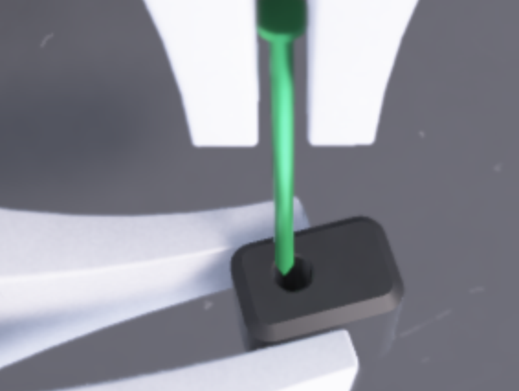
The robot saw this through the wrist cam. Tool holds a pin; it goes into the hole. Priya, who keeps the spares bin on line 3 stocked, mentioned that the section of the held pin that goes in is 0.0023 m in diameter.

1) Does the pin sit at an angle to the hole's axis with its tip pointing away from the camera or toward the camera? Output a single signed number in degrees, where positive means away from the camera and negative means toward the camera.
-2

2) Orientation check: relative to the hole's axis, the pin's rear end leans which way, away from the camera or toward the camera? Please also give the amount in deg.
Away, 2°

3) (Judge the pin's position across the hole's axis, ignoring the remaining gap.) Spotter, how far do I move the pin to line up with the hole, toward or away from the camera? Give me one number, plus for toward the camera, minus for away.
-1.1 mm

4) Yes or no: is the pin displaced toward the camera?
Yes
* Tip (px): (284, 273)
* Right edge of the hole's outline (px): (311, 272)
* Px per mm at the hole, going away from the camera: 6.8
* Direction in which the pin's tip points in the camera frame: [0.01, 0.47, 0.88]
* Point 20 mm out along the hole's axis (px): (292, 202)
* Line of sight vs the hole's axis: 24°
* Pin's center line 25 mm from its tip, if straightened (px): (282, 180)
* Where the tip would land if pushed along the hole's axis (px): (284, 280)
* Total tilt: 2°
